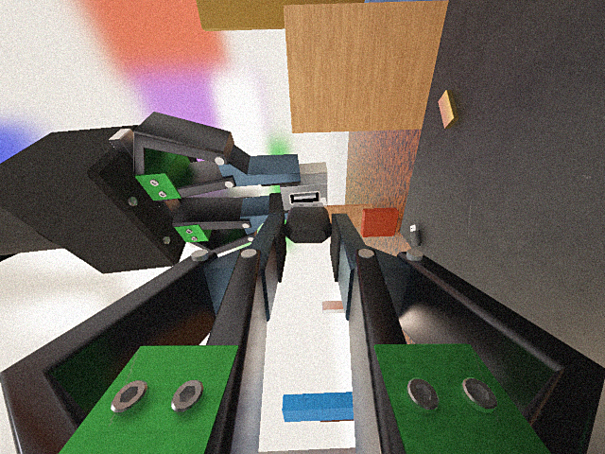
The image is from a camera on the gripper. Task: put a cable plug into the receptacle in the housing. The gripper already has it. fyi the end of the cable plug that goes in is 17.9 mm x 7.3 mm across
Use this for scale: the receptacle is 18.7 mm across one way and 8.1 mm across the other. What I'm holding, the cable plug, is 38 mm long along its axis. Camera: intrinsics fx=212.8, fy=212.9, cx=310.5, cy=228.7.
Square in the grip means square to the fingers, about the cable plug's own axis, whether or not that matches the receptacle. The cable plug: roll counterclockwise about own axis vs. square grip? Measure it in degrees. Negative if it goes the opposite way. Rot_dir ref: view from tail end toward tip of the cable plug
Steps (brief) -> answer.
Across its tip, its midline runs from [293, 208] to [322, 208]
Square in the fingers, that would run from [293, 208] to [322, 208]
So it's rolled about 0°
=> 0
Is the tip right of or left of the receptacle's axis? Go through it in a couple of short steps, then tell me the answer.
Tip at [308, 208], receptacle at [304, 198]
Gap along the axis ≈ 11.5 mm
Pushed straight in, it lands at [307, 196]
Its miss has a component of 2.5 px right
Scale that way ≈ 1.53 px/mm
Offset = 2.5 / 1.53 = 1.6 mm
=> Right
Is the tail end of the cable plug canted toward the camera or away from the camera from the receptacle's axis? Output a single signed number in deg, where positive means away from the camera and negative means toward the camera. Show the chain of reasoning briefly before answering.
Tip at [308, 208]
30 mm back along its center line: [308, 229]
If it were straight, that would be at [312, 246]
The difference has a component of 14.4 px toward the camera
At about 1.26 px/mm, that's 14.4 / 1.26 = 11.4 mm
Its tail end leans asin(11.4 / 30) = 22° that way, so its tip points away from the camera
=> -22
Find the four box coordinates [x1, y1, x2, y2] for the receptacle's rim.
[289, 192, 319, 203]
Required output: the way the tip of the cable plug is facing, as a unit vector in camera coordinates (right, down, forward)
[-0.01, -0.43, 0.90]
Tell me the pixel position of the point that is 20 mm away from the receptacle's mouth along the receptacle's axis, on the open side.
[306, 219]
